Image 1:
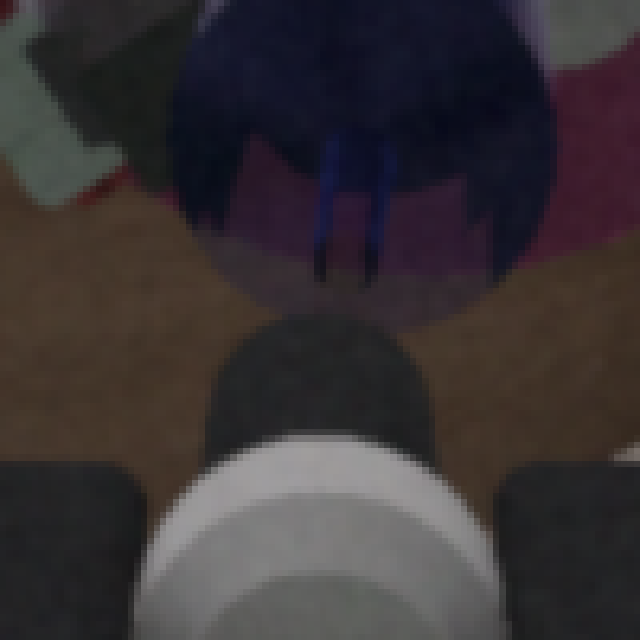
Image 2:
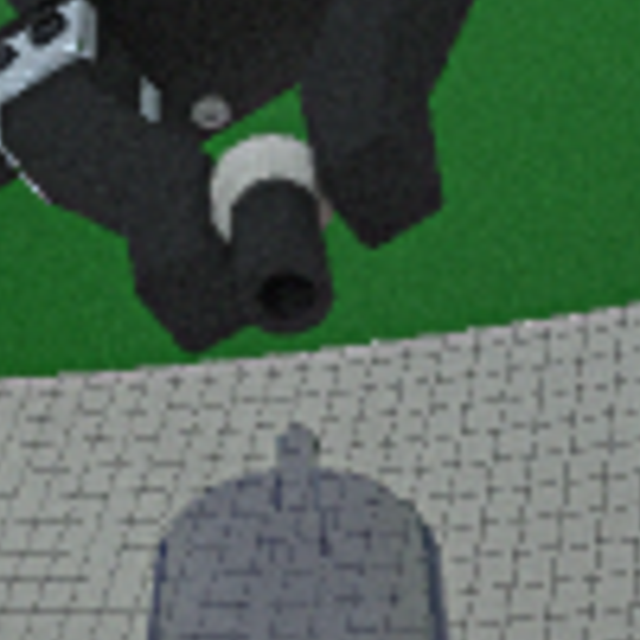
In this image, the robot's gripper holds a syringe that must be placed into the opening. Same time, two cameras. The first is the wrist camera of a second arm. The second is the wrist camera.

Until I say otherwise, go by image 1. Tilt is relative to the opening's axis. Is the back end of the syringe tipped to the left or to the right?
right
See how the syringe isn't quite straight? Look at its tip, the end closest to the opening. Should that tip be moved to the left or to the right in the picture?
Right
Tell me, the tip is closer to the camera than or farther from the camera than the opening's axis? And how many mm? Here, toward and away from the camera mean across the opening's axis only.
0 mm
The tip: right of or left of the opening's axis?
right
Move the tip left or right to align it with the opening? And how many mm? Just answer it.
left, 1 mm
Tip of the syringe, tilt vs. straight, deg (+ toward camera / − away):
-3°
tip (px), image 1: (344, 263)
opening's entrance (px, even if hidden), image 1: (319, 425)
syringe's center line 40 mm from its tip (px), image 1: (378, 32)
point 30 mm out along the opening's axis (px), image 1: (319, 207)
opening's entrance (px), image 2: (286, 296)
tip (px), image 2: (297, 441)
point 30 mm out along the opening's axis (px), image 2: (315, 487)
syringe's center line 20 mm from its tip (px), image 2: (298, 593)
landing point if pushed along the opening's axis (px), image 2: (278, 305)
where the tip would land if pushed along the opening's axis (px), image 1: (349, 434)
